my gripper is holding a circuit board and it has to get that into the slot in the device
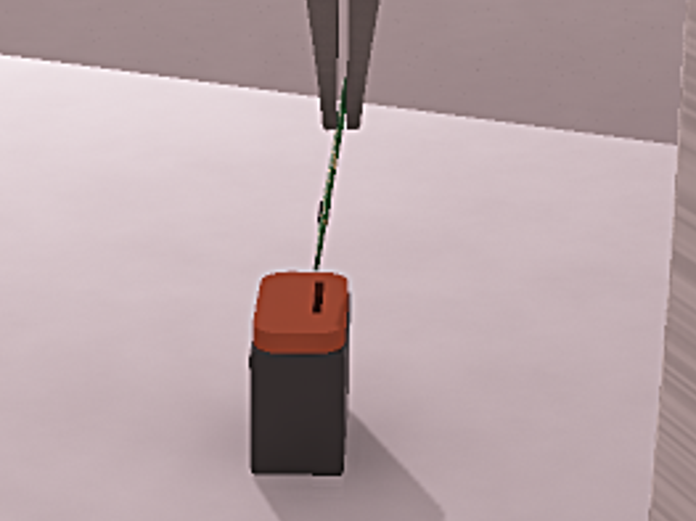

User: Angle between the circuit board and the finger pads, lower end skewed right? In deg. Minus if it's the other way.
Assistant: -9
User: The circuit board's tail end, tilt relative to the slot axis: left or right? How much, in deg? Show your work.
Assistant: Lower end at (317, 252)
50 mm back along its center line: (341, 114)
If it were straight, that would be at (318, 107)
The difference has a component of 22.8 px right
At about 3.09 px/mm, that's 22.8 / 3.09 = 7.4 mm
Its tail end leans asin(7.4 / 50) = 9° that way, so its lower end points left
Answer: 9° right
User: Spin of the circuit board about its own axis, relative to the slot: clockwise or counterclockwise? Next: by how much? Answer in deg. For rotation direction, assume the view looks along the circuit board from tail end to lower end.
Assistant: 1° counterclockwise
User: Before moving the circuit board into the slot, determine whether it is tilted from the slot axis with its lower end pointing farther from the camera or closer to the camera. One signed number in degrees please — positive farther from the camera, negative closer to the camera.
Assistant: +6
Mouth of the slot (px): (318, 297)
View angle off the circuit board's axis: 63°
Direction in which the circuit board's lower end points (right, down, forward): [-0.10, 0.77, 0.63]
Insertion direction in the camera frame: [0.04, 0.84, 0.54]
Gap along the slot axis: 12.0 mm
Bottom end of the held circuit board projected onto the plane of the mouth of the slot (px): (317, 285)
